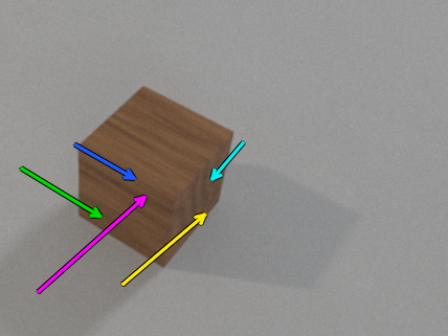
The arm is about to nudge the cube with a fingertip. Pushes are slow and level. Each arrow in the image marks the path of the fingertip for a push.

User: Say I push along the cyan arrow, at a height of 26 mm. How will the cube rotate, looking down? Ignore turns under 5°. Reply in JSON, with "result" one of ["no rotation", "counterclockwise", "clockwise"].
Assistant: {"result": "clockwise"}
